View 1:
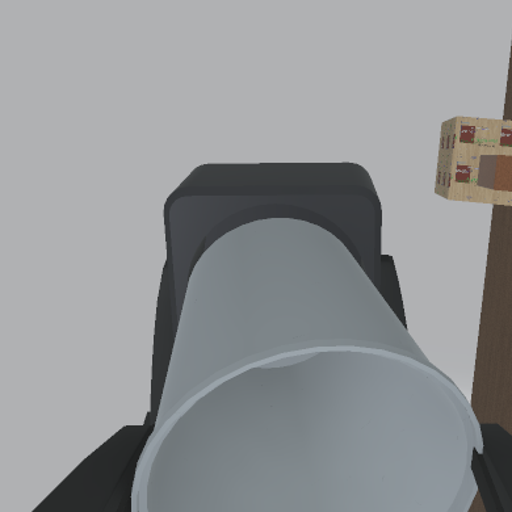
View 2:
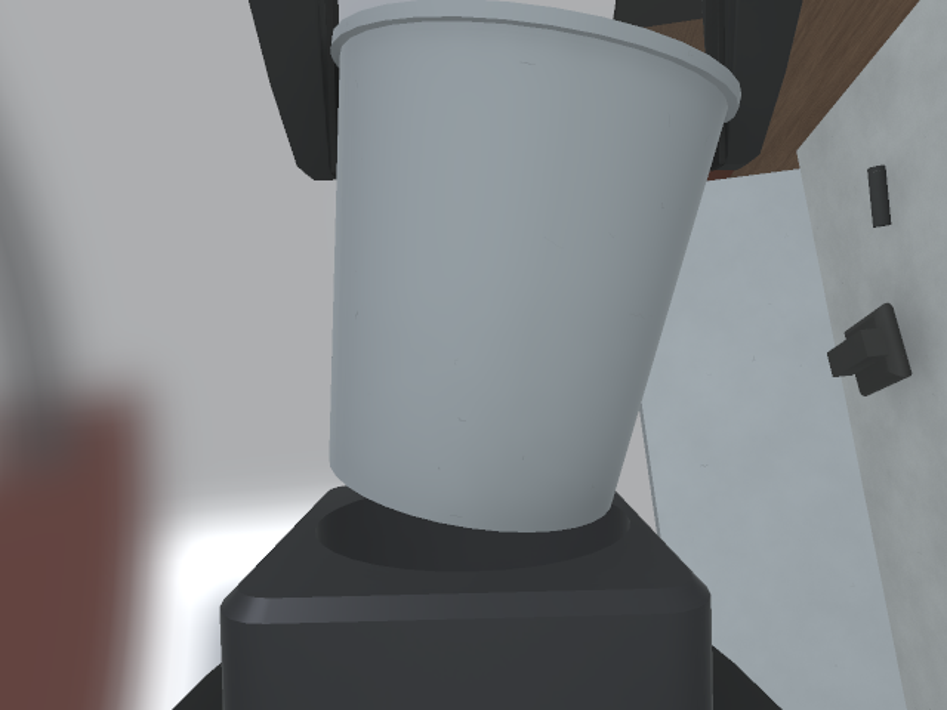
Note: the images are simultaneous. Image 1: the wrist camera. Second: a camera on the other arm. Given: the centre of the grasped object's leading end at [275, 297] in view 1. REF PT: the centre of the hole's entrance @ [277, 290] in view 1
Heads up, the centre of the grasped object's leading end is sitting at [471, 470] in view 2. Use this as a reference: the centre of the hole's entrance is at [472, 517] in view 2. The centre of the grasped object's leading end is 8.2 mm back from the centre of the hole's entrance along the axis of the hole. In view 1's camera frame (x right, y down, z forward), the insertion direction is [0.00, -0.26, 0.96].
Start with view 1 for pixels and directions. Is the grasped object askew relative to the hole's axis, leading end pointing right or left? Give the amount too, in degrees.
11° left

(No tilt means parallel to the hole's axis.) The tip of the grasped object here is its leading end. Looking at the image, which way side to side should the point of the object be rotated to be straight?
Right

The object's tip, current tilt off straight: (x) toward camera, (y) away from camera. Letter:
x

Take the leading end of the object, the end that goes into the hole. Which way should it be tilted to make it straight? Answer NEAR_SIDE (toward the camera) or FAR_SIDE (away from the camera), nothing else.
FAR_SIDE

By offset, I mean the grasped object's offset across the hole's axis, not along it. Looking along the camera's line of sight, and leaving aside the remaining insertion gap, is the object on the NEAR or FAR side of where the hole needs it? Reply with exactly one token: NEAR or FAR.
NEAR

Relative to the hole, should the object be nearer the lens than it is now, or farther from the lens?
Farther

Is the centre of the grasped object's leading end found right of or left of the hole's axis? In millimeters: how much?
0.3 mm left

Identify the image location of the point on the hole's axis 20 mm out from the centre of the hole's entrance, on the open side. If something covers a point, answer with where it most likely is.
[272, 320]

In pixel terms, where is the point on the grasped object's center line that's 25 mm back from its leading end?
[286, 349]

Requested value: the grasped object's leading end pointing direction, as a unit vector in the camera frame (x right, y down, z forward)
[-0.17, -0.38, 0.91]

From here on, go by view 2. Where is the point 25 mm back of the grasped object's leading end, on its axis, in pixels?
[492, 337]

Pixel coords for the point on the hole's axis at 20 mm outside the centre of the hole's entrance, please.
[469, 407]

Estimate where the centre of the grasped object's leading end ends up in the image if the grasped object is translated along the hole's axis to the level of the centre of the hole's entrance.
[472, 515]

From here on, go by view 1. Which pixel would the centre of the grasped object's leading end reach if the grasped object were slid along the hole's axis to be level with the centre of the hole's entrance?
[277, 285]
